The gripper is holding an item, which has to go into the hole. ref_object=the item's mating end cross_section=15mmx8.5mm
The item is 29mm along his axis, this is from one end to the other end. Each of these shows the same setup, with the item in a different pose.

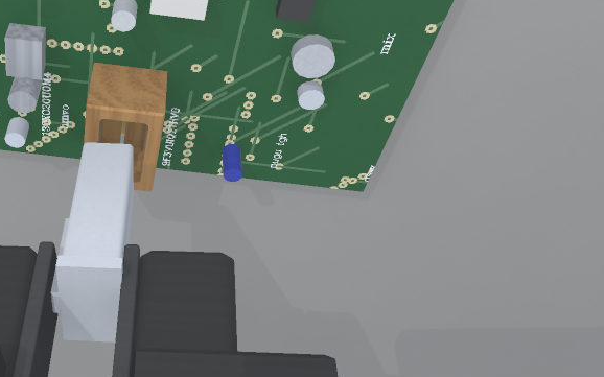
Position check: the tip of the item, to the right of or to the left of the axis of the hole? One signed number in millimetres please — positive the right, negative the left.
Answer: -1
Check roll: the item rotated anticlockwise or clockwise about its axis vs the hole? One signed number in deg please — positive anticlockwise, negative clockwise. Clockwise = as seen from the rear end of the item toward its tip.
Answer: 6.1
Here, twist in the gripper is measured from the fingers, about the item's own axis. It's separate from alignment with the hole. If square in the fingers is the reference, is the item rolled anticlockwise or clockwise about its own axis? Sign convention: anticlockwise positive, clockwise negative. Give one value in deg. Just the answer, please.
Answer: -1.4
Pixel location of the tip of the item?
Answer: [109, 175]
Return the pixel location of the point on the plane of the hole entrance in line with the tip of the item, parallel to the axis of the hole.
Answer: [112, 148]

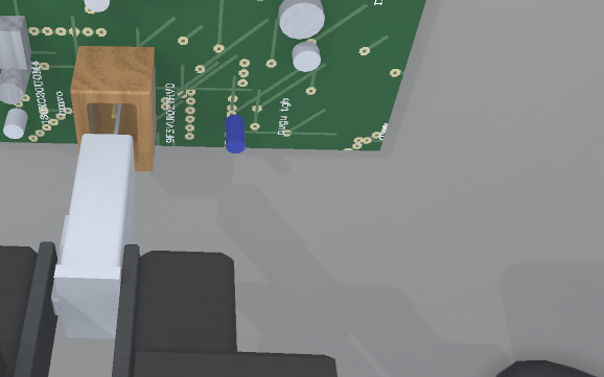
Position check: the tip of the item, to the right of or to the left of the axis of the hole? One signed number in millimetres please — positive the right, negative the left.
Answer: 0
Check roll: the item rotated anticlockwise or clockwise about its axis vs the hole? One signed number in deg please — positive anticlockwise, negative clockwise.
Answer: 0.0
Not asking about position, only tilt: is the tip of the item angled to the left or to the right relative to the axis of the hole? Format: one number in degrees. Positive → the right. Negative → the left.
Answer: 0.0
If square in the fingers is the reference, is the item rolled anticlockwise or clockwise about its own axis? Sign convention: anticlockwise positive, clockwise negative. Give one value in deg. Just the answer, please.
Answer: 0.0
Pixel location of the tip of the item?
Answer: [110, 163]
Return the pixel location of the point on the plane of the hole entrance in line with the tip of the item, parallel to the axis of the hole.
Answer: [113, 134]

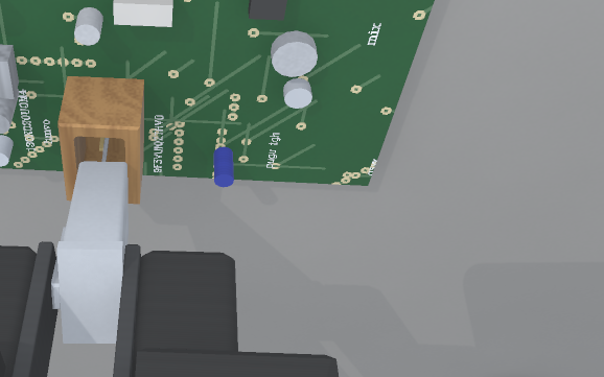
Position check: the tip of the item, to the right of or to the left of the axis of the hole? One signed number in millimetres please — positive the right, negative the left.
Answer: 1
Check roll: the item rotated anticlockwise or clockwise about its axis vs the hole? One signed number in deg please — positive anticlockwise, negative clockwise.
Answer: 1.3
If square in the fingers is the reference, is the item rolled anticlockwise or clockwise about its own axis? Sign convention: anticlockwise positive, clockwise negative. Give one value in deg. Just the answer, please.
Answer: -0.1
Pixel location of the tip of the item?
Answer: [104, 198]
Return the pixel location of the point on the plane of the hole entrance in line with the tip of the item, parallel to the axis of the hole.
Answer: [105, 186]

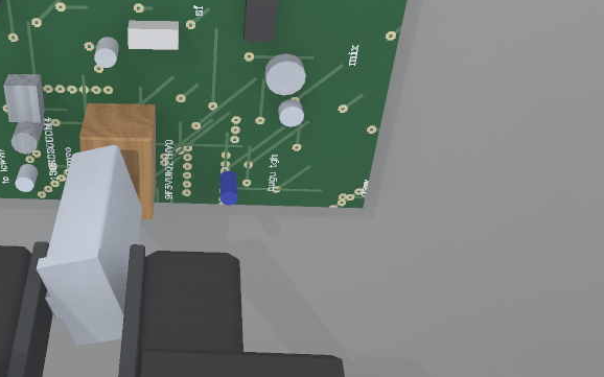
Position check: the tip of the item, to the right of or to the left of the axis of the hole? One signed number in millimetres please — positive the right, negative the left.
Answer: -2
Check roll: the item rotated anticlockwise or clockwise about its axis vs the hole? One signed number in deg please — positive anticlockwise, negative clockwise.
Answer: 16.0
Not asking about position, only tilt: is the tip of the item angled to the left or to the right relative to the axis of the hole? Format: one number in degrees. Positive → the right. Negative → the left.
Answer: 0.1
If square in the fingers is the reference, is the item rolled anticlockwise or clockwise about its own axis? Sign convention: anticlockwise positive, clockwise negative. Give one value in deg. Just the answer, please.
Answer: 16.0
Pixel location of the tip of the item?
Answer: [108, 181]
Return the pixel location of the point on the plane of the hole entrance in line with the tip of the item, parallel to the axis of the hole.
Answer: [114, 144]

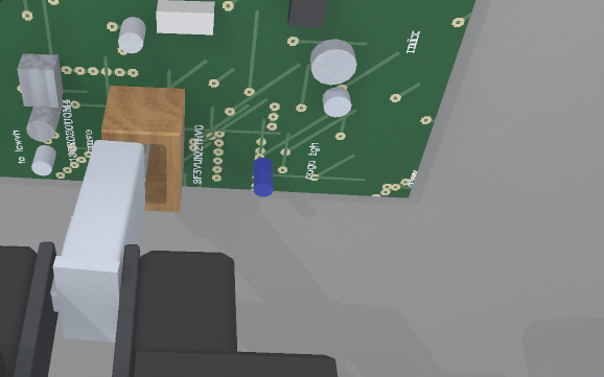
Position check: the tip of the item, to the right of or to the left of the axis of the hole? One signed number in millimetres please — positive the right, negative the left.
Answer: -4
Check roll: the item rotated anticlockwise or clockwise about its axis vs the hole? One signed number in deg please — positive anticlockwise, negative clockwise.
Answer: 0.0
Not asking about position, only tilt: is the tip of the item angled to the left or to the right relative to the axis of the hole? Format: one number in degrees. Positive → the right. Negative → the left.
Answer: 2.5
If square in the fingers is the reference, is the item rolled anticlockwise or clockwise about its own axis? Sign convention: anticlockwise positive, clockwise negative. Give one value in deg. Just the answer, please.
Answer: -0.2
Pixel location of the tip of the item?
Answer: [120, 173]
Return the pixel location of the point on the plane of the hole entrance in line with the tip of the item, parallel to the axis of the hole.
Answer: [122, 161]

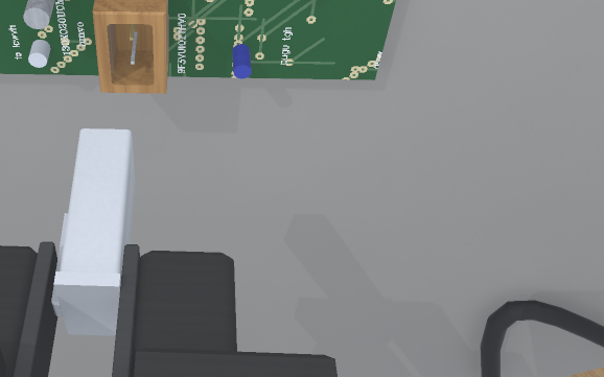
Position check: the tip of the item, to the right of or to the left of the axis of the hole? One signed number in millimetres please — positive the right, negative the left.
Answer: -2
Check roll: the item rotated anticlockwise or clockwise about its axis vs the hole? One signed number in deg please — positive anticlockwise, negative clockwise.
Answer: -0.1
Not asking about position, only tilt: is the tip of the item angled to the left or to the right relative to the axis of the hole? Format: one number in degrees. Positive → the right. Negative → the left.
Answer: -1.0
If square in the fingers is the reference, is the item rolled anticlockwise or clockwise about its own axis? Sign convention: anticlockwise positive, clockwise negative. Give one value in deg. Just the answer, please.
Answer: 0.0
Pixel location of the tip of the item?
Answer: [108, 155]
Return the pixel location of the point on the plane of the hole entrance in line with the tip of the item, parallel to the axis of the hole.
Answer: [121, 56]

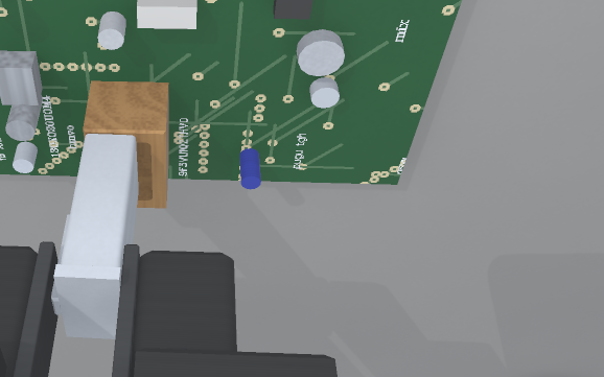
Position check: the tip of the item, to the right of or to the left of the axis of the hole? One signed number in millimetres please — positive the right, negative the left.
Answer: -3
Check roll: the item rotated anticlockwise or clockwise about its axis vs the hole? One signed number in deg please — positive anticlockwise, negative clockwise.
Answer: 0.0
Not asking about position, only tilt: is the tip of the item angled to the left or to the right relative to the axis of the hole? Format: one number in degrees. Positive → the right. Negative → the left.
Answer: 1.1
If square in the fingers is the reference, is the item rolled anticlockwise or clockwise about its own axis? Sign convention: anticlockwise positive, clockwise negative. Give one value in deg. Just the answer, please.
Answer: 0.0
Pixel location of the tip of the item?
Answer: [113, 163]
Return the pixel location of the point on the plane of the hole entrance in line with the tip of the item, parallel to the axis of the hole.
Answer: [113, 162]

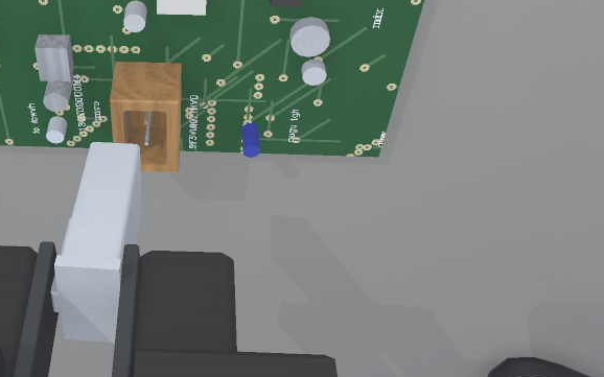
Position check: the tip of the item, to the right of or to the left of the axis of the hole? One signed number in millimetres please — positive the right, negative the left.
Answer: -5
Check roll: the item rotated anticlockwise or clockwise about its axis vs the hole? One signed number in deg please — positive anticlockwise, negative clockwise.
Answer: 0.0
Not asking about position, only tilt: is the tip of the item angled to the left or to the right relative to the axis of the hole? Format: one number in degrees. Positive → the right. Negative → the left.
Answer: 2.4
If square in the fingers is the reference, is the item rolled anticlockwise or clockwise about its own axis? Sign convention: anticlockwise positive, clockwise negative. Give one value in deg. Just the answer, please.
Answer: -0.1
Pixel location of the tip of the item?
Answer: [117, 175]
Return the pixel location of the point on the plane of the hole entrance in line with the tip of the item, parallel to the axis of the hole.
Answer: [127, 99]
